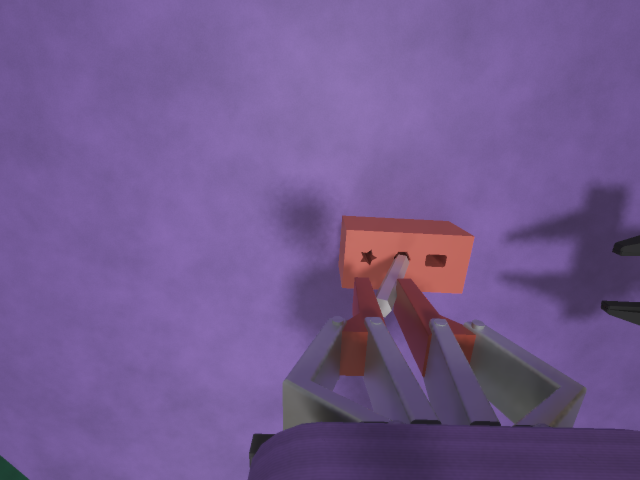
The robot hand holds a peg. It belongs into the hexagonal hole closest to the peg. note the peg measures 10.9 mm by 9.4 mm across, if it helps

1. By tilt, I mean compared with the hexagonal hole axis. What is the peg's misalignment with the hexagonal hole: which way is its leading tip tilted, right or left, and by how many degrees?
Right, 23 degrees
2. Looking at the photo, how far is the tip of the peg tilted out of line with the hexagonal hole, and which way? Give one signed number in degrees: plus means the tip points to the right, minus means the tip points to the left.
23°
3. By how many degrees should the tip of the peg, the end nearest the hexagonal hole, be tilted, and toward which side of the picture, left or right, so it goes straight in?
23° to the left
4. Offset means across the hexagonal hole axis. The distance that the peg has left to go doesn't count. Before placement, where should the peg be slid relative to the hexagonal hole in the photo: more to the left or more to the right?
It should be slid more to the right.
